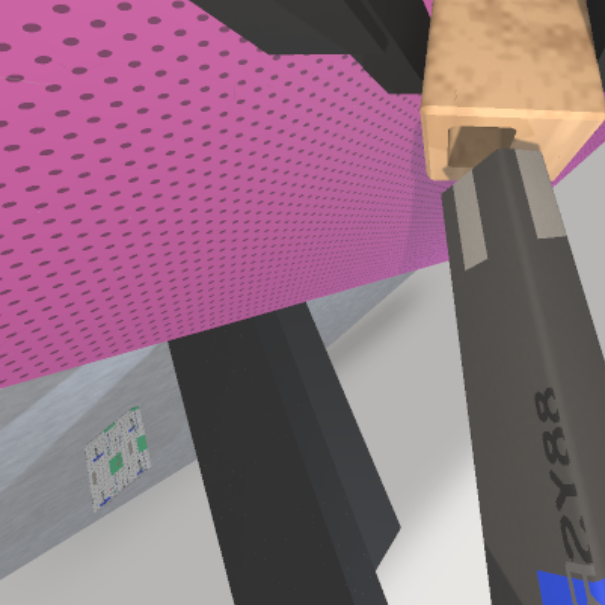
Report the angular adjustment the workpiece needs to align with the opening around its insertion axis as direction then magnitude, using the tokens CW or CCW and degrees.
CCW 29.2
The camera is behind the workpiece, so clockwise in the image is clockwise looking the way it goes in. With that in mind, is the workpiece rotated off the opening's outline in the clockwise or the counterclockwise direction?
It's rotated off in the clockwise direction.
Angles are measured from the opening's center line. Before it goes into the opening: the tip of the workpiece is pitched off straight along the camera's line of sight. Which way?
Away from the lens
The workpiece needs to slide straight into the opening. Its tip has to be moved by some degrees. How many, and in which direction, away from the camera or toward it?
4.0 degrees, toward the camera.
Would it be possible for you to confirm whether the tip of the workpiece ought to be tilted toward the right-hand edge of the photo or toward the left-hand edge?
It ought to be tilted toward the right-hand edge.
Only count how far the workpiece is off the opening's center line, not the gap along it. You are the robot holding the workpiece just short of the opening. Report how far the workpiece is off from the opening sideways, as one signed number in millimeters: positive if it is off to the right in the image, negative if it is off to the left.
+2.5 mm
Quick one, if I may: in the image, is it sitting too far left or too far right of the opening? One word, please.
right
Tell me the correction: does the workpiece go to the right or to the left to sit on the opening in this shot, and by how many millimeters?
To the left, 2.5 millimeters
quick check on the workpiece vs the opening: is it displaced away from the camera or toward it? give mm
away from the camera, 2.1 mm
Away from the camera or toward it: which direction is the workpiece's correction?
Toward the camera.
